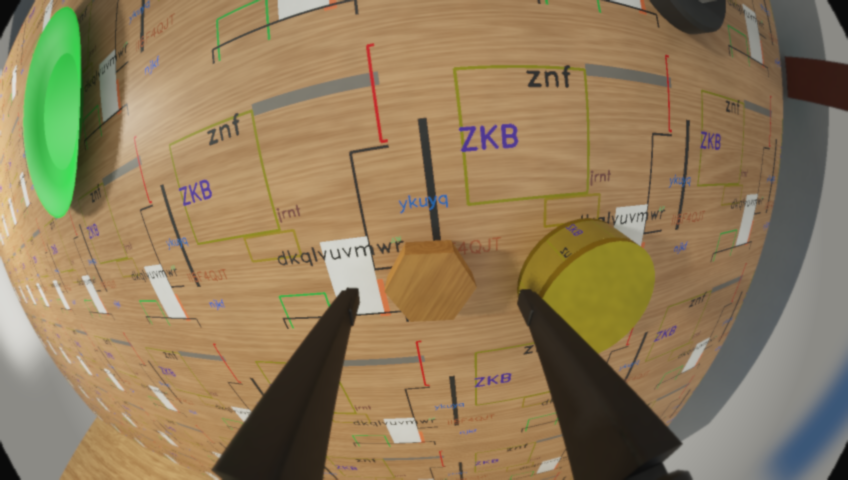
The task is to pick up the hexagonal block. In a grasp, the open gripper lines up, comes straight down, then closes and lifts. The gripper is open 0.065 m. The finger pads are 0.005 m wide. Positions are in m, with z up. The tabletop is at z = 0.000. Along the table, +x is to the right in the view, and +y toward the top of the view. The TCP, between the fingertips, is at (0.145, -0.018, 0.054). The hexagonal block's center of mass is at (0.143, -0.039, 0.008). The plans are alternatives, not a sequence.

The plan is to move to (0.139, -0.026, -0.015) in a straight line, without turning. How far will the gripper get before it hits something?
About 0.055 m

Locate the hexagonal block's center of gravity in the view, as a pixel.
(430, 282)

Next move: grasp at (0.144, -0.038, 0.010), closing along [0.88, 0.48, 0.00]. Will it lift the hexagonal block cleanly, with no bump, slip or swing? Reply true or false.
true

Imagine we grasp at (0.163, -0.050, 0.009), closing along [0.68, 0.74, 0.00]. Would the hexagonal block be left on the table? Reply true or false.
true

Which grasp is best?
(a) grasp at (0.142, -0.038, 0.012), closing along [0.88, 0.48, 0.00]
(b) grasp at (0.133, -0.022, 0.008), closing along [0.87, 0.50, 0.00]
(a)

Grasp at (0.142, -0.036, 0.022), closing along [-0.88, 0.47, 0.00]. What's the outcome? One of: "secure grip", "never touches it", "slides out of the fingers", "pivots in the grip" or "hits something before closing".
never touches it

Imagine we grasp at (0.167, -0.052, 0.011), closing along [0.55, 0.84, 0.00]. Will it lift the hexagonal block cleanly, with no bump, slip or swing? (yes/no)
no

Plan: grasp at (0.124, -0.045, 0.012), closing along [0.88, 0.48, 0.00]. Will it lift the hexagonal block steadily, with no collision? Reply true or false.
false

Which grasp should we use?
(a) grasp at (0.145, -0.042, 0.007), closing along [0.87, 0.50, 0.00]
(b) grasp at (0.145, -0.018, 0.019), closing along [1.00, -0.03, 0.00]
(a)

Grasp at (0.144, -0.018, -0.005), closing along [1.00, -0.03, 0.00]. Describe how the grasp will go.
A finger hits the table on the way in.
